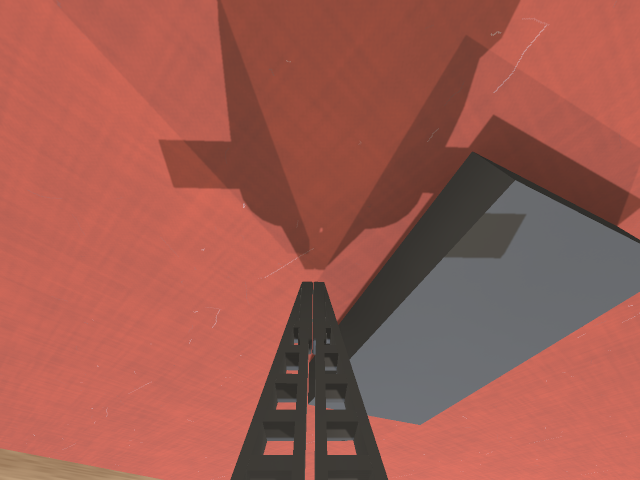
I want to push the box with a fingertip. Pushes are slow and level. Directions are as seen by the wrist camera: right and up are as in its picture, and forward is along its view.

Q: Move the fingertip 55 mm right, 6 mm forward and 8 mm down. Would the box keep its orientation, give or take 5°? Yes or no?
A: No

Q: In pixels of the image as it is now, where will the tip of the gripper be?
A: [421, 301]
